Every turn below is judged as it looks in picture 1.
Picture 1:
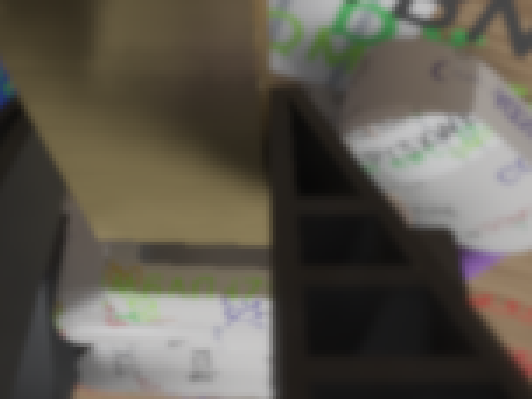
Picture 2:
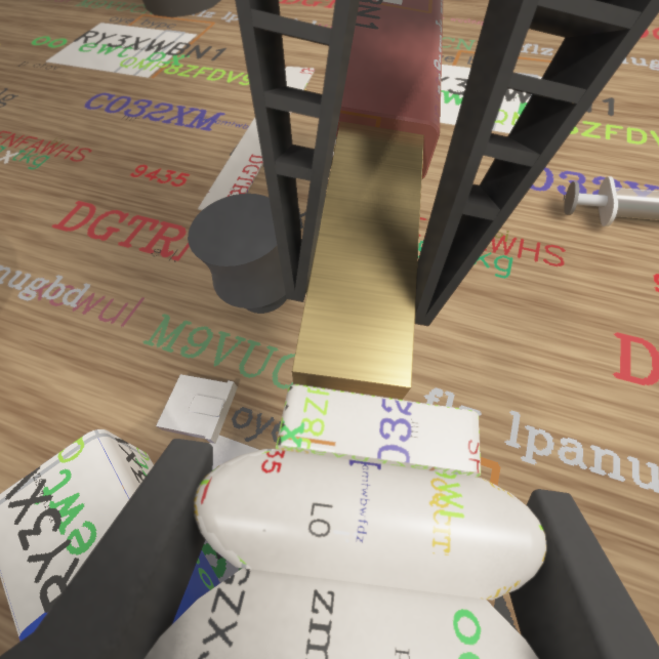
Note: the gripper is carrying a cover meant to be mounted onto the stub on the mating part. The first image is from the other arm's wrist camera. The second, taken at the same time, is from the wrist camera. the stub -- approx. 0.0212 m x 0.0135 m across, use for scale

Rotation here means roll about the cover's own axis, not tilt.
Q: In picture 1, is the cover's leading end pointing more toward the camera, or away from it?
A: toward
